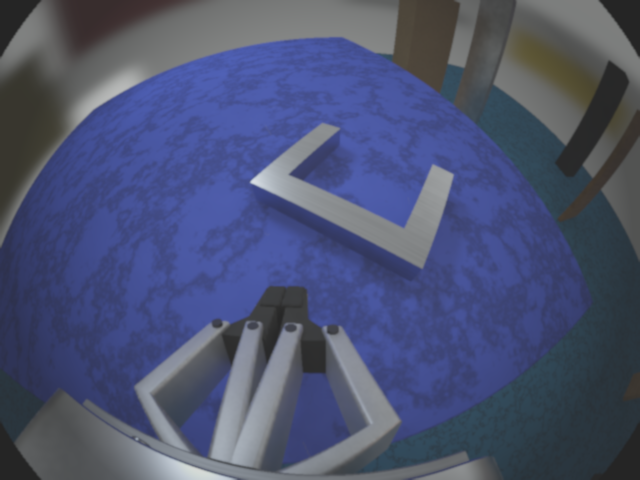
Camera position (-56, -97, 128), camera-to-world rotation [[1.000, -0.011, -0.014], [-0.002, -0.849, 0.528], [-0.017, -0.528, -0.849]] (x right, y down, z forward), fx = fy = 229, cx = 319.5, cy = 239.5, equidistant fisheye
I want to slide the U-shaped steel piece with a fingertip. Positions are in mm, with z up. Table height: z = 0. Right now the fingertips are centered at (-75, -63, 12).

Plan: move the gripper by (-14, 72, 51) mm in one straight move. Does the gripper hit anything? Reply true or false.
false
